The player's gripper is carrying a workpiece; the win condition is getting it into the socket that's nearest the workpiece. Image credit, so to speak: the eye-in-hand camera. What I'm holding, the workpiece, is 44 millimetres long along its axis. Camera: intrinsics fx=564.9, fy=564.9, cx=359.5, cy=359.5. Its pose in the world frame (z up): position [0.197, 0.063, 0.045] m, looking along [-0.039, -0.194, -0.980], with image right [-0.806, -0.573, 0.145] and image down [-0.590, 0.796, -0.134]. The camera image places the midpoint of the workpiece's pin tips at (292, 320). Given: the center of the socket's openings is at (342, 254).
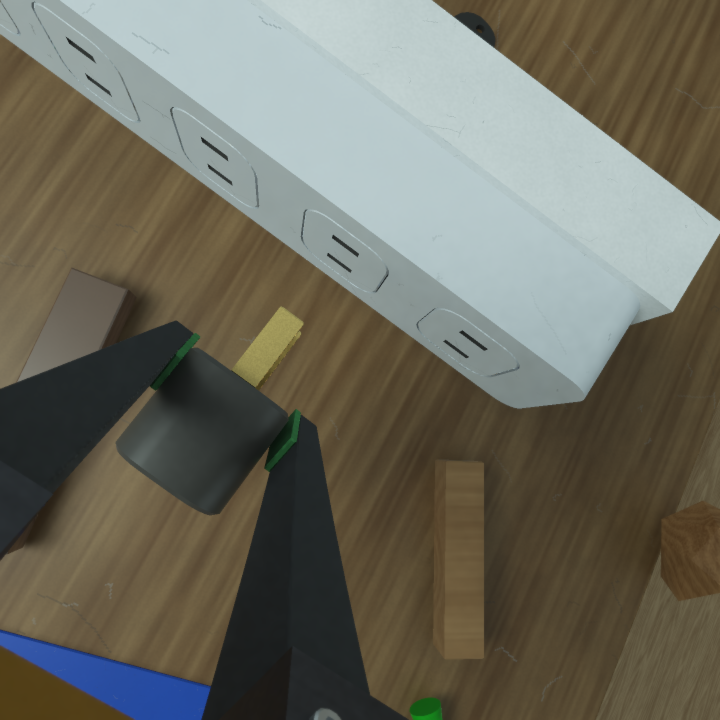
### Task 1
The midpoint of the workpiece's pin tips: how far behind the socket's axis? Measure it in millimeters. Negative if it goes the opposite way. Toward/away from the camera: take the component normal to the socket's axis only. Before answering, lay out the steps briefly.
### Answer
Tip at (292, 320), socket at (342, 254)
Gap along the axis ≈ 19.9 mm
Pushed straight in, it lands at (342, 254)
Its miss has a component of 0.1 px away from the viewer
Scale that way ≈ 1.35 px/mm
Offset = 0.1 / 1.35 = 0.1 mm
So: 0.1
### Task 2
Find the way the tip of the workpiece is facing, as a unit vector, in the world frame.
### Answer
[0.00, -1.00, 0.01]
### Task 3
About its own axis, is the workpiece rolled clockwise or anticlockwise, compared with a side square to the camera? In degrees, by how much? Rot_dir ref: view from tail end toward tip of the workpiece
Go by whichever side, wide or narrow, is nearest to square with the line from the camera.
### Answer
anticlockwise, 6 deg
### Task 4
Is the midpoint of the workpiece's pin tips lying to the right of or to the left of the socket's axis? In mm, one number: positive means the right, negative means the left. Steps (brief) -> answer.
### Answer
Tip at (292, 320), socket at (342, 254)
Gap along the axis ≈ 19.9 mm
Pushed straight in, it lands at (342, 254)
Its miss has a component of 0.0 px to the left
Scale that way ≈ 4.25 px/mm
Offset = 0.0 / 4.25 = 0.0 mm
So: 0.0
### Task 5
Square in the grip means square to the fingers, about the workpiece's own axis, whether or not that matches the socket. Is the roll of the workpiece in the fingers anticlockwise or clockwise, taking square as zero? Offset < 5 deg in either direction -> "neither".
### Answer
anticlockwise
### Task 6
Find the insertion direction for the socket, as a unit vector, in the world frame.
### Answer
[0.00, -1.00, 0.00]
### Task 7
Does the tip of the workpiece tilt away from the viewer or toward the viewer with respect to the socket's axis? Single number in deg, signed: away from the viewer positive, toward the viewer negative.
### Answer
0
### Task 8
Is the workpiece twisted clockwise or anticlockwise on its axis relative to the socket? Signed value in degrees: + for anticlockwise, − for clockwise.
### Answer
0
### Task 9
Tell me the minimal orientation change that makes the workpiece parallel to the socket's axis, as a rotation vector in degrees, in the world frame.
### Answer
[0, 0, 0]
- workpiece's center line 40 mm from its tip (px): (182, 464)
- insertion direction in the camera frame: [0.57, -0.80, 0.19]
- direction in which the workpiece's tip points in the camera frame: [0.58, -0.80, 0.19]
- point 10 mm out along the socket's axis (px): (317, 287)
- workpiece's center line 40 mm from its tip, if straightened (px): (182, 464)
